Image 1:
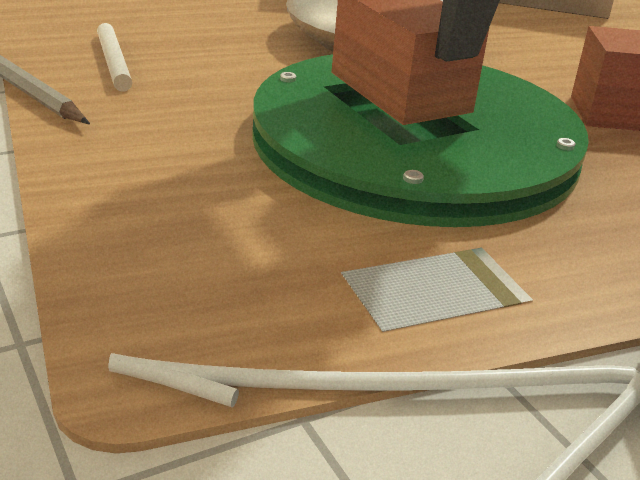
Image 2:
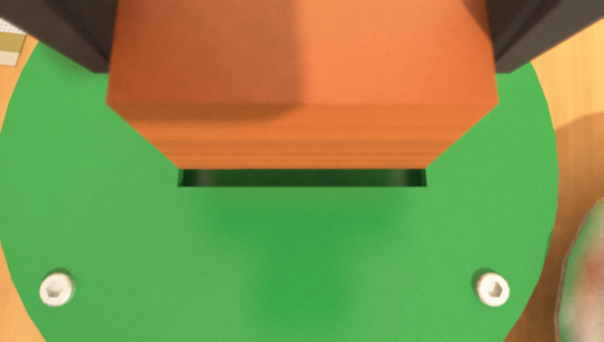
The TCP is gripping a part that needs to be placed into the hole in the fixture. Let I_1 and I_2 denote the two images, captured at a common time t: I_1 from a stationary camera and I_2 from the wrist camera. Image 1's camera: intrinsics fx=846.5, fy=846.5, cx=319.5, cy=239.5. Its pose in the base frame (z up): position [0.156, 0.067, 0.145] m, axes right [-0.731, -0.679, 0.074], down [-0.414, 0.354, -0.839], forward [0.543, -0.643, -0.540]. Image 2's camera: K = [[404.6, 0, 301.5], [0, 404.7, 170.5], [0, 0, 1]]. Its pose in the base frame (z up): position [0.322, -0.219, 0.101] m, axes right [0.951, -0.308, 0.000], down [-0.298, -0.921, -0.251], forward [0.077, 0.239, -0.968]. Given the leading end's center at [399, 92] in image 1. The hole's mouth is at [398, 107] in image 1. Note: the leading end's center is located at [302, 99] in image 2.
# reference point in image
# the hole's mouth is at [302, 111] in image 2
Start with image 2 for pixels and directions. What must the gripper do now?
It's lined up and straight, so slide it straight in.
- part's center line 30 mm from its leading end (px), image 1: [410, 15]
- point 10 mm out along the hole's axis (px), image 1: [401, 83]
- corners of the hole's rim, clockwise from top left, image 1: [323, 86], [397, 75], [479, 129], [399, 145]
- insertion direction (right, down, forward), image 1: [-0.07, 0.84, 0.54]
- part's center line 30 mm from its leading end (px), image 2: [301, 13]
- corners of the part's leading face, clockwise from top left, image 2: [190, 35], [414, 35], [424, 168], [179, 168]
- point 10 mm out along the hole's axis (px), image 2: [302, 93]
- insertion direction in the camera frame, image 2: [0.00, 0.25, 0.97]
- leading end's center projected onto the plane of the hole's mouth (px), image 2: [302, 110]
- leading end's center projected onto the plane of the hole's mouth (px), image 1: [397, 107]
